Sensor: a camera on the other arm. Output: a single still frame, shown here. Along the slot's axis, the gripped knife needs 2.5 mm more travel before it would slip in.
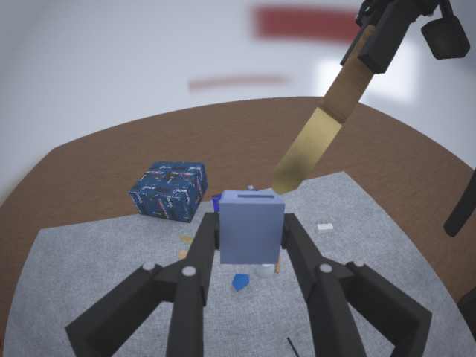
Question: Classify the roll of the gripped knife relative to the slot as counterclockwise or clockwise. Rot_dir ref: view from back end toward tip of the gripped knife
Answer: clockwise
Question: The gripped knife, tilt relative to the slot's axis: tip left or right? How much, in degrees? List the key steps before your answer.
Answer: Tip at (275,192)
50 mm back along its center line: (331,114)
If it were straight, that would be at (279,97)
The difference has a component of 50.3 px right
At about 1.92 px/mm, that's 50.3 / 1.92 = 26.2 mm
Its back end leans asin(26.2 / 50) = 32° that way, so its tip points left
Final answer: 32° left
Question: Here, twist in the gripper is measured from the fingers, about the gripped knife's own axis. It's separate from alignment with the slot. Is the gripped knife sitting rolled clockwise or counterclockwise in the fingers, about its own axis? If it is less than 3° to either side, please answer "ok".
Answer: clockwise
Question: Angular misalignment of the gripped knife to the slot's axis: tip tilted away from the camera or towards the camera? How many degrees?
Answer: 7° away
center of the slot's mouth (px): (255,196)
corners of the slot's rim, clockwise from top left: (237,194), (272,195), (274,198), (237,197)
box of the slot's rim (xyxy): [237, 194, 274, 198]
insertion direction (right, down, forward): [-0.02, 0.98, 0.18]
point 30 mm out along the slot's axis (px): (257,139)
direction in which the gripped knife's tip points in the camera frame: [-0.52, 0.78, 0.34]
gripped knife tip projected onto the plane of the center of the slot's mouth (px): (275,196)
